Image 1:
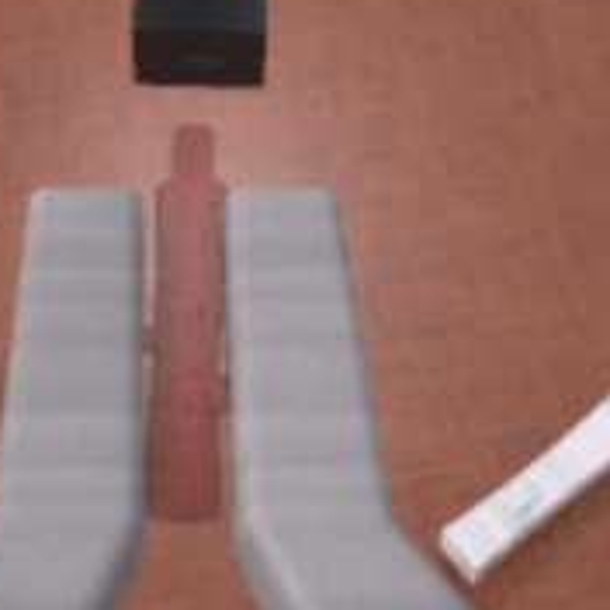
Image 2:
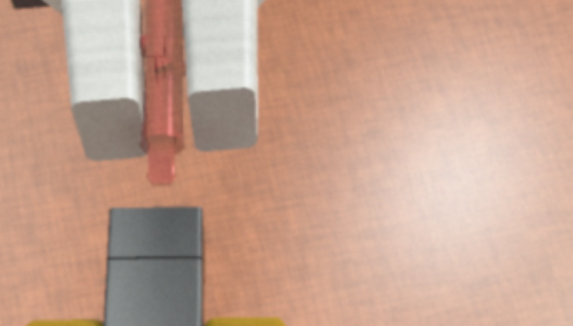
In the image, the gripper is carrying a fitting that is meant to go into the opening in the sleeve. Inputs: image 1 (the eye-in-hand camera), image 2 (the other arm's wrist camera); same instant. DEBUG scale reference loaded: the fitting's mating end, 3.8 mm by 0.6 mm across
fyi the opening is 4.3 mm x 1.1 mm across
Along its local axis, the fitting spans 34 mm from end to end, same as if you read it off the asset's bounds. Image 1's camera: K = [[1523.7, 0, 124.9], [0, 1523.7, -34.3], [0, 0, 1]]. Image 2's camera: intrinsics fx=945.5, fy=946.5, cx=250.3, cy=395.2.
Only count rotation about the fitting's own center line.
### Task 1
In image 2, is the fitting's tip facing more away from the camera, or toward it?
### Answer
toward
